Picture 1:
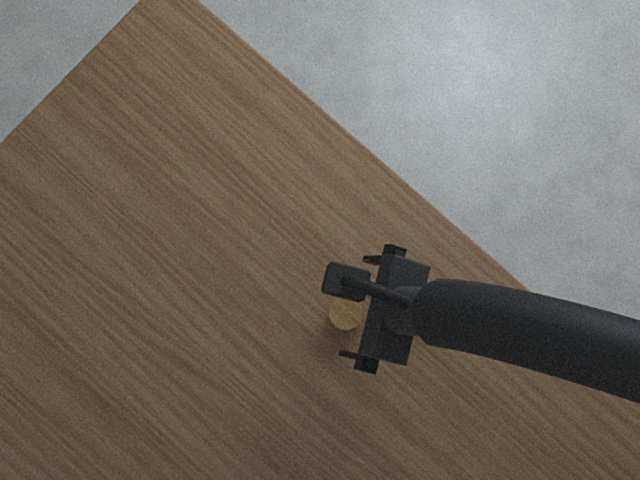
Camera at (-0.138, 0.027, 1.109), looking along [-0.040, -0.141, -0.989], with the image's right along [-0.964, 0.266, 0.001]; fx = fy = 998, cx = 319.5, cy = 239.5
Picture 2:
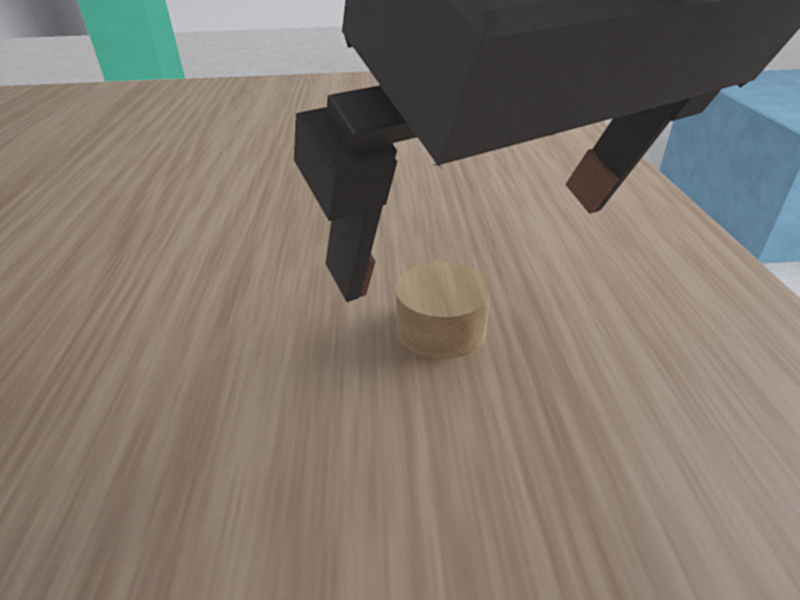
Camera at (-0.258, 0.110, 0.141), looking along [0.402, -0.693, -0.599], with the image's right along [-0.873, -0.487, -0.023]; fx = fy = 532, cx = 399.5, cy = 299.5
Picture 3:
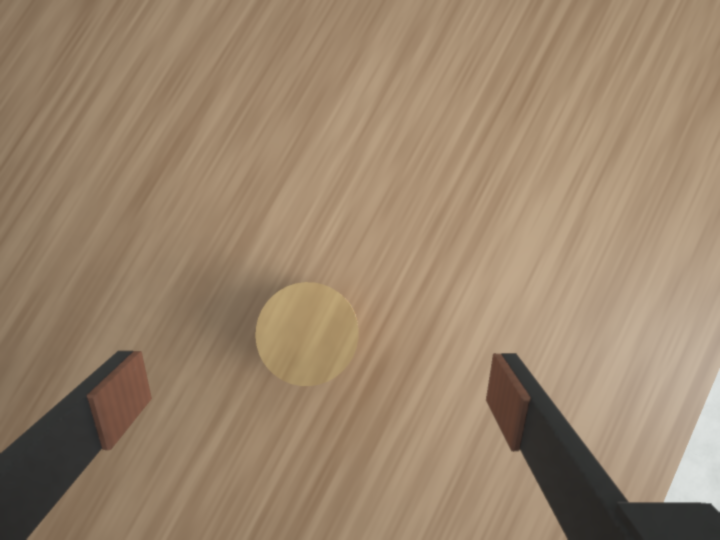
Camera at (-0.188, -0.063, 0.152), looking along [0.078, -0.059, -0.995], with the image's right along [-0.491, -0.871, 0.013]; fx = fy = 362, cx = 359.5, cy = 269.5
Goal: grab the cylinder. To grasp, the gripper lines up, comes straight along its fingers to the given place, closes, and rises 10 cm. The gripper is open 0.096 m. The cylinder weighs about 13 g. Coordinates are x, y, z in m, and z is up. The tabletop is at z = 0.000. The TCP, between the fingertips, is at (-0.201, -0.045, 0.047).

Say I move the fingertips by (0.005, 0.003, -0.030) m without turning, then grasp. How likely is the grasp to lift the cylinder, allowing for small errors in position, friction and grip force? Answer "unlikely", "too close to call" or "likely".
too close to call
